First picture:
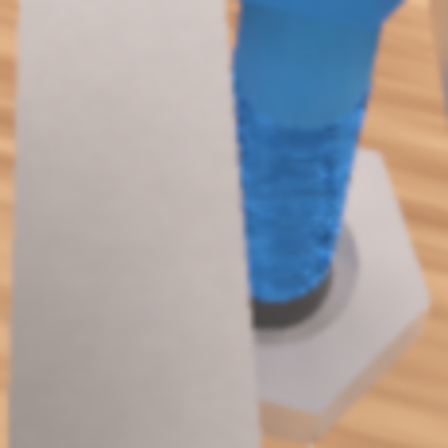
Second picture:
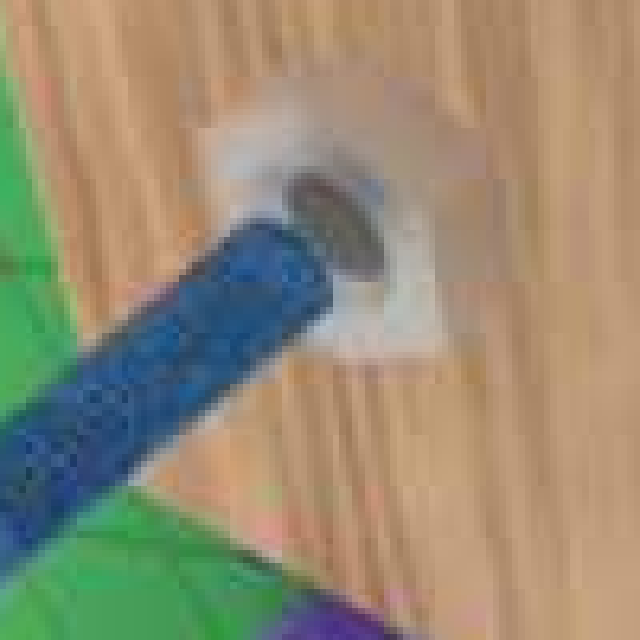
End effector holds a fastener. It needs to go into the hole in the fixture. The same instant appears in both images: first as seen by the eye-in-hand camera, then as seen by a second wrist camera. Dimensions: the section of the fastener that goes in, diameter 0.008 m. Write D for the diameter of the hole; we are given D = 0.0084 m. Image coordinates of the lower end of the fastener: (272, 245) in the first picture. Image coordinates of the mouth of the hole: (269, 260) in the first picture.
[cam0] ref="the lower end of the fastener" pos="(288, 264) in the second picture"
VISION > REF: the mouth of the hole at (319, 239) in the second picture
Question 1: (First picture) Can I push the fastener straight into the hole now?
Yes. It's lined up and straight, so guide it straight in.
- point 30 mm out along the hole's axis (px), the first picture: (302, 67)
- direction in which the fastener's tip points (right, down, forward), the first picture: [0.00, 0.49, 0.87]
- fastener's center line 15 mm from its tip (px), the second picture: (119, 404)
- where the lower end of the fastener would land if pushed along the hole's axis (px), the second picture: (319, 239)
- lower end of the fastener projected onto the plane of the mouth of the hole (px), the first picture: (269, 260)
